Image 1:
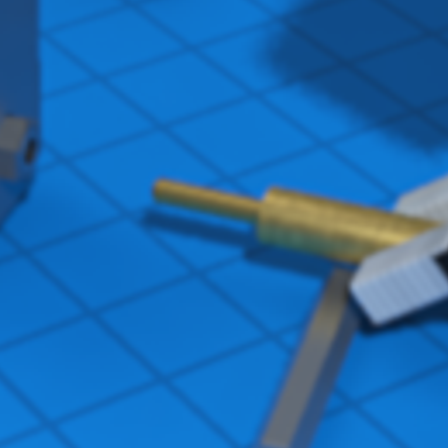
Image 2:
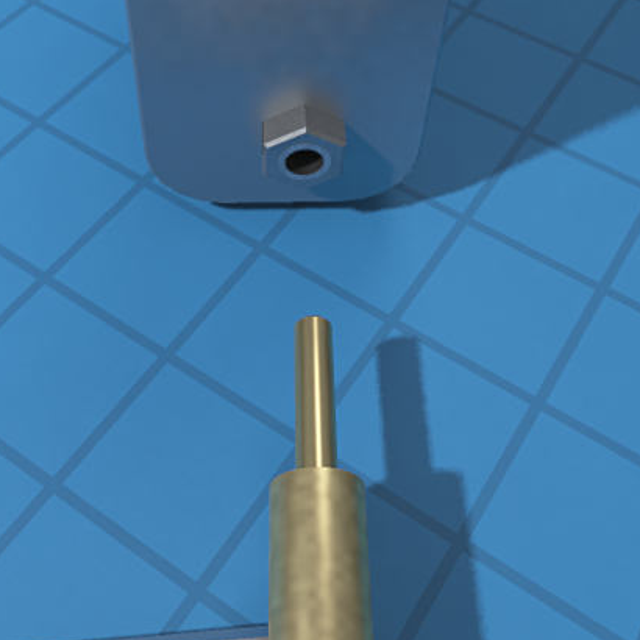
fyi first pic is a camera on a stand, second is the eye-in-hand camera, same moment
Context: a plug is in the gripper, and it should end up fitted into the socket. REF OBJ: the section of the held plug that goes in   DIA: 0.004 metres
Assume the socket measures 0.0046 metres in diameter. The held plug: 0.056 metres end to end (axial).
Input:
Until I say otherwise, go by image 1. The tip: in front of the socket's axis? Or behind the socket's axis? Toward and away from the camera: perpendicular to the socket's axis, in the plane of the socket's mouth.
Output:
Behind

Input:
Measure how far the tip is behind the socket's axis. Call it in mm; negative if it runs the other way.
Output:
1.3

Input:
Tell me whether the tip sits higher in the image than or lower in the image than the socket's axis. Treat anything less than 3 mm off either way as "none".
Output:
none

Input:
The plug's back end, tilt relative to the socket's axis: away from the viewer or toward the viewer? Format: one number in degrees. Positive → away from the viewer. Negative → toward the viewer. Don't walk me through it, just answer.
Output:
-2

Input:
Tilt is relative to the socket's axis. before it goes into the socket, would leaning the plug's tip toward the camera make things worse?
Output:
no

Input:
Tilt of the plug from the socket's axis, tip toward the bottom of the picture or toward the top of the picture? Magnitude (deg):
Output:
Up, 1 deg
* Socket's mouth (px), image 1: [30, 151]
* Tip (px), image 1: [154, 189]
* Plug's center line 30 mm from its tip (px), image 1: [344, 231]
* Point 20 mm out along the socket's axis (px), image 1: [152, 176]
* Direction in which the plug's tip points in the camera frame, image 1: [-0.91, -0.20, 0.37]
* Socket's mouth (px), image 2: [304, 162]
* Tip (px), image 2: [312, 322]
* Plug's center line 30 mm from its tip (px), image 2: [320, 623]
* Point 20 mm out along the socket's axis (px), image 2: [314, 306]
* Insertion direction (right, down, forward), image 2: [-0.04, -0.77, 0.63]
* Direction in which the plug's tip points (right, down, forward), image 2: [0.00, -0.77, 0.64]
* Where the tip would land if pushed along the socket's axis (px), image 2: [303, 175]
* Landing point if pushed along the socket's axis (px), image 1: [30, 164]
